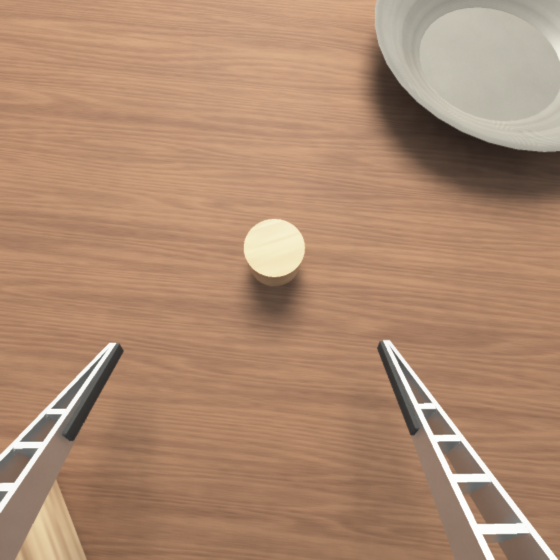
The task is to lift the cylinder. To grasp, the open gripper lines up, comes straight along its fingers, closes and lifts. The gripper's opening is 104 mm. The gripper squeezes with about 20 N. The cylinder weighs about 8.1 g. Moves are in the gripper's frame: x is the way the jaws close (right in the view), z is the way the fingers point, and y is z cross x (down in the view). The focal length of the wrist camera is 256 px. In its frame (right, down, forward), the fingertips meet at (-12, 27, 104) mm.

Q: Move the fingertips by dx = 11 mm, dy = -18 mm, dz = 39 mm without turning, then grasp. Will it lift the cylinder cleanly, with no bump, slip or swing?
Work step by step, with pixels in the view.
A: Open fingertips: (169, 257) and (382, 256)
Their height above the table: 14 mm
Way in: clear.
The fingers overlap it by 14 mm from their tips.
Width at the pads: 27 mm
Once gripped, the pads press on it about 5° from head-on.
Weight: about 8.1 g
Center of mass: (274, 254)
The pads can hold that.
Answer: Yes

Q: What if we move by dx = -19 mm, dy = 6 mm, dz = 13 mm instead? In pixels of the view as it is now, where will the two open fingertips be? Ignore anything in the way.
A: (98, 331) and (324, 329)

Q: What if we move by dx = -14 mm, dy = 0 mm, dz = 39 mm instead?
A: (130, 286) and (327, 284)

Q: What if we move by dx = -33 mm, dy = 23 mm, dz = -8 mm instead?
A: (56, 397) and (296, 393)
